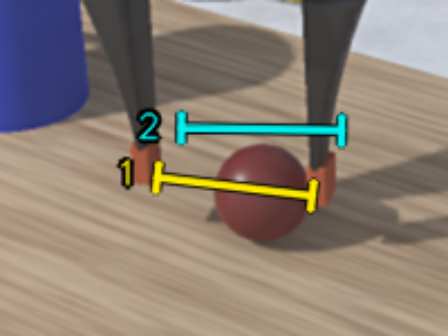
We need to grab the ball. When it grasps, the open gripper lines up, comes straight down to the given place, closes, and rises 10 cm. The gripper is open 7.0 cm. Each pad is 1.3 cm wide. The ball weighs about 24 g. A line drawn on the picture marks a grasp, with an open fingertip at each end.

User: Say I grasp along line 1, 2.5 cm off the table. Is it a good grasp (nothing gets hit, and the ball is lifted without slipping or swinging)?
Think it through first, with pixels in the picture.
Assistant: Open fingertips: (157, 177) and (312, 195)
Way in: clear.
The fingers overlap it by 1.8 cm from their tips.
Width at the pads: 4.1 cm
Once gripped, the pads press on it about 10° from head-on.
Weight: about 24 g
Center of mass: (262, 192), 0.4 cm horizontally from the middle of where it's gripped
The pads can hold that.
Answer: Yes
